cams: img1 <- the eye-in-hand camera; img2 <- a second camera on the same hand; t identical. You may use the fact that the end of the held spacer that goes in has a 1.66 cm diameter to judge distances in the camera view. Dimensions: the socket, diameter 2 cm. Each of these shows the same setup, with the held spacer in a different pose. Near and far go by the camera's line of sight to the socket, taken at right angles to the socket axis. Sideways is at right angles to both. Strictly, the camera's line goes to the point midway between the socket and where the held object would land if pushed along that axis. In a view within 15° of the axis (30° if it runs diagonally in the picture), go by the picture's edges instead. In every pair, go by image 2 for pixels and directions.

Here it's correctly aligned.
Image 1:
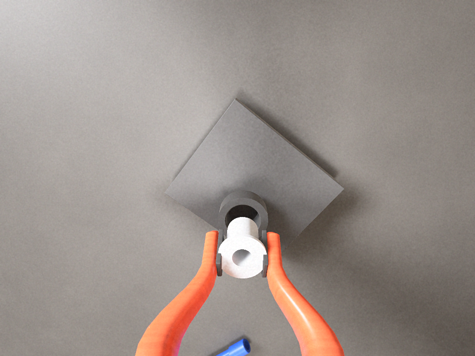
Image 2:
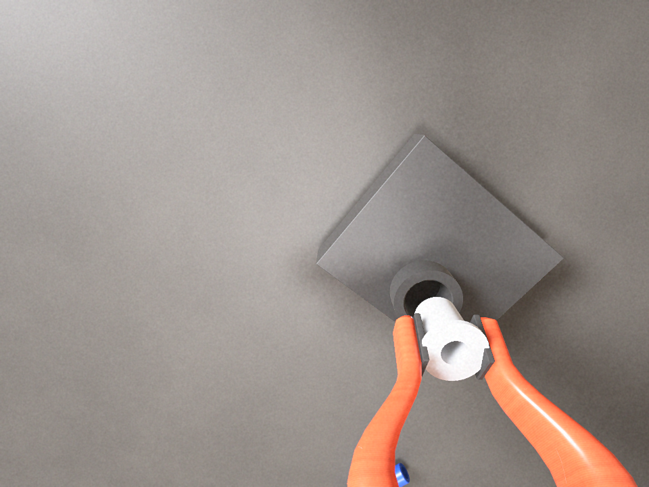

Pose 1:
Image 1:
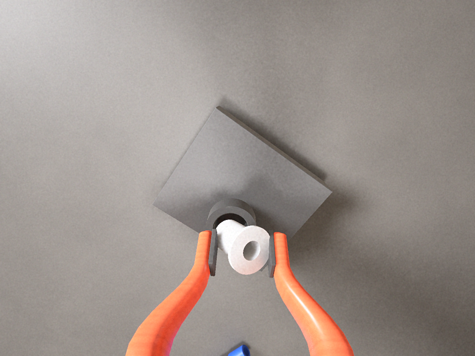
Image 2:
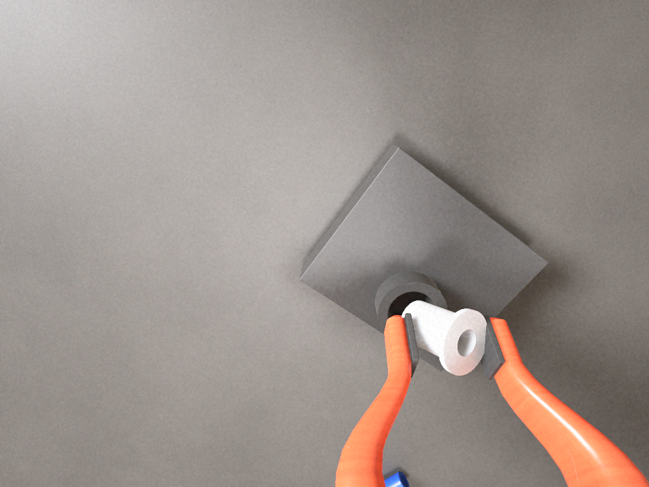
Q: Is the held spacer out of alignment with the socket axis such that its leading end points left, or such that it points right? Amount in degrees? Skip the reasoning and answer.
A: left, 33°
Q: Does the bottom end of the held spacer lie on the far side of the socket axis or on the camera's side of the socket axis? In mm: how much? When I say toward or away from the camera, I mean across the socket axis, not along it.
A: camera's side, 3.0 mm
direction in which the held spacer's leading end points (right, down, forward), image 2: [-0.50, -0.11, 0.86]

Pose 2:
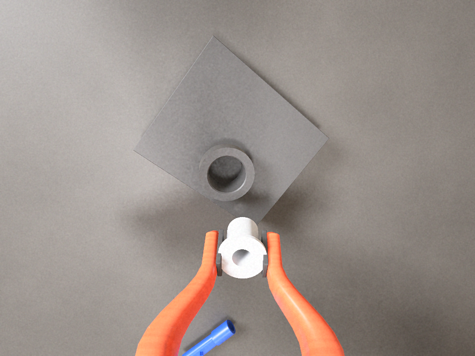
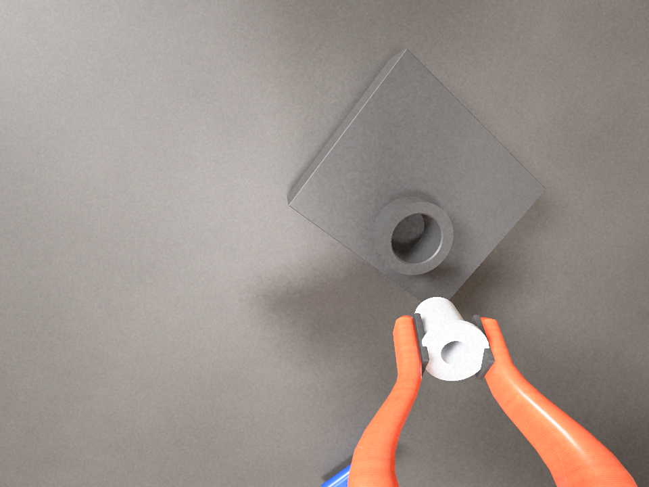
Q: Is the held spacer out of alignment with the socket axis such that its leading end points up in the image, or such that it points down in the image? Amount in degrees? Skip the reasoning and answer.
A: up, 7°
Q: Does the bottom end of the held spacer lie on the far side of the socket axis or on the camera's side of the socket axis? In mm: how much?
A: far side, 26.2 mm
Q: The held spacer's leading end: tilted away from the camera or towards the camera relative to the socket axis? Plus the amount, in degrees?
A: away, 6°
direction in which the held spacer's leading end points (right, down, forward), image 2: [0.02, -0.31, 0.95]

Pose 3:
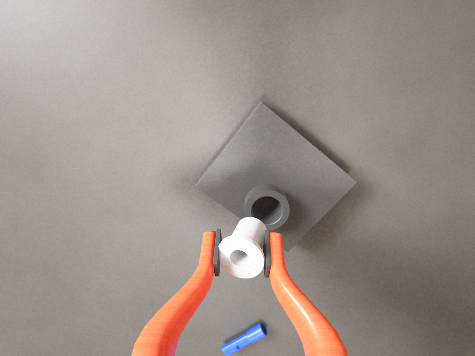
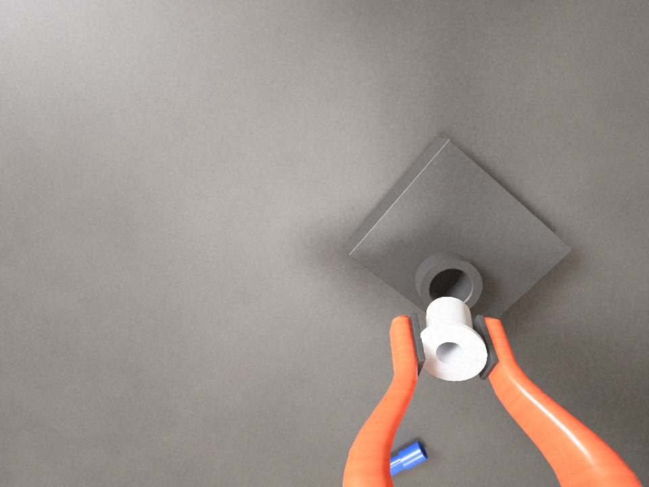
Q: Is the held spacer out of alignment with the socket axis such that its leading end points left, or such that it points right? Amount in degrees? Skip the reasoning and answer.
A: right, 14°
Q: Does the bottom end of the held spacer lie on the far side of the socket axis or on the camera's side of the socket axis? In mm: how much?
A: camera's side, 8.1 mm
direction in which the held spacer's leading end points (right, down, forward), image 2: [0.27, -0.34, 0.90]

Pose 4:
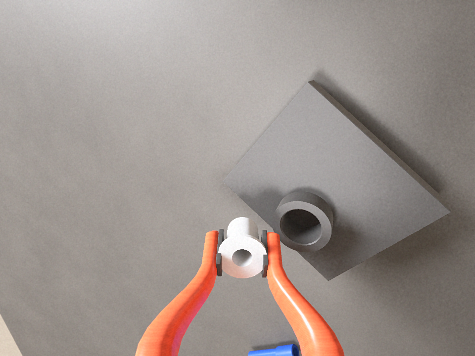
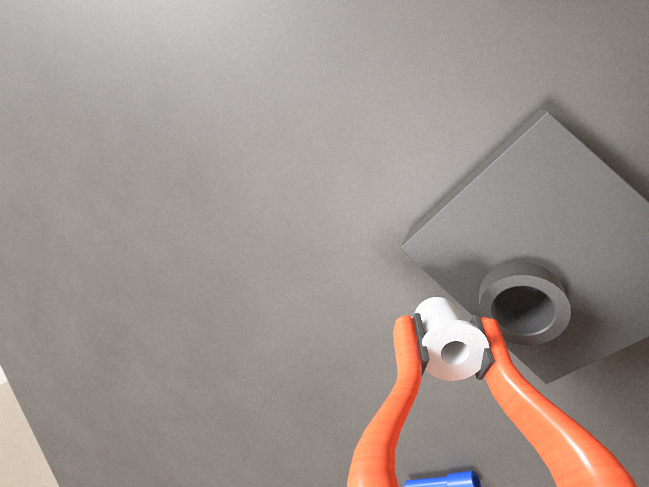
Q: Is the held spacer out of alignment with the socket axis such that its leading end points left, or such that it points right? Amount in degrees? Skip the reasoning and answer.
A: left, 21°
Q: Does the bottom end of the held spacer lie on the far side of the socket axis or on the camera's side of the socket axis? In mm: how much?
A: far side, 3.7 mm
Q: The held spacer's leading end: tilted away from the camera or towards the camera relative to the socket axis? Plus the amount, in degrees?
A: away, 2°
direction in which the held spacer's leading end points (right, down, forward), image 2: [0.02, -0.31, 0.95]

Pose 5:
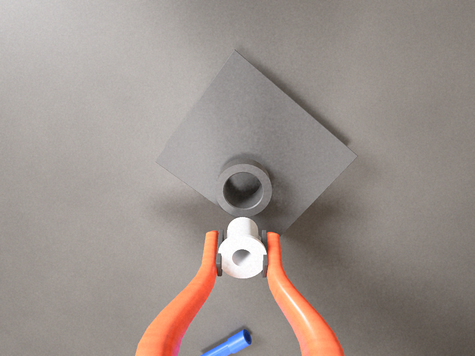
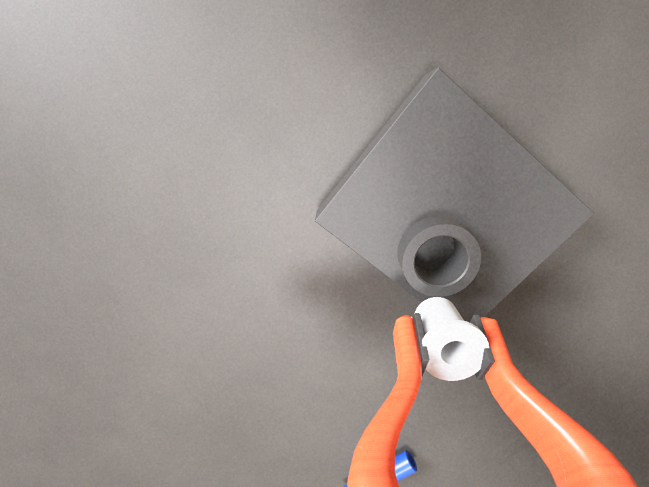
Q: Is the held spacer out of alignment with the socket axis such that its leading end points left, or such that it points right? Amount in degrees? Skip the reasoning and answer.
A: 0°
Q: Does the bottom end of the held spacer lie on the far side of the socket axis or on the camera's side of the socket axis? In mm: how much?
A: far side, 18.8 mm
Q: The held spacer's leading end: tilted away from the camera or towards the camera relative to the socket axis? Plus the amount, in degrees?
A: 0°
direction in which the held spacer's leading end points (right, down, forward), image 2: [0.02, -0.31, 0.95]
